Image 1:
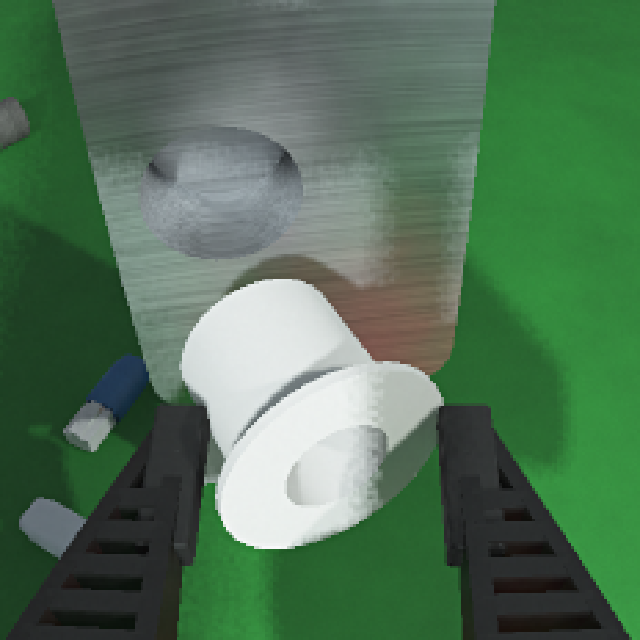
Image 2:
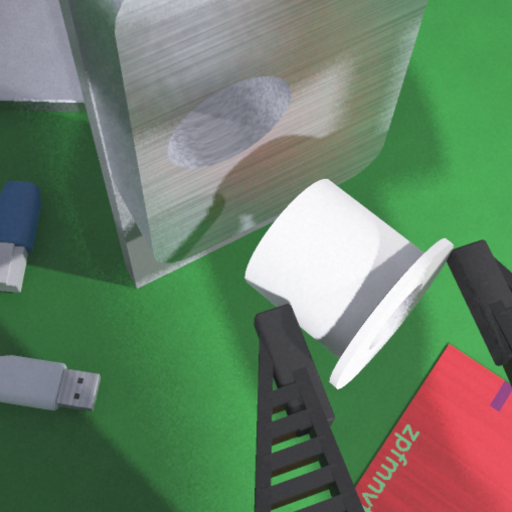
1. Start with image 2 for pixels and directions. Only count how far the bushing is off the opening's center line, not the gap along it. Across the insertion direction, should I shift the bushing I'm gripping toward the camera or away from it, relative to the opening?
I should shift it toward the camera.
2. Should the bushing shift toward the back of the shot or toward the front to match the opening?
Toward the front
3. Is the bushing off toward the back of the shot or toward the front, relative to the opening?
Toward the back
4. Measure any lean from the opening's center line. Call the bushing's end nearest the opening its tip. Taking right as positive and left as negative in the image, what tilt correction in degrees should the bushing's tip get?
19°
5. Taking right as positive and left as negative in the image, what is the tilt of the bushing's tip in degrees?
-19°
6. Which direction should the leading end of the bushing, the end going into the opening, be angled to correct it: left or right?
right
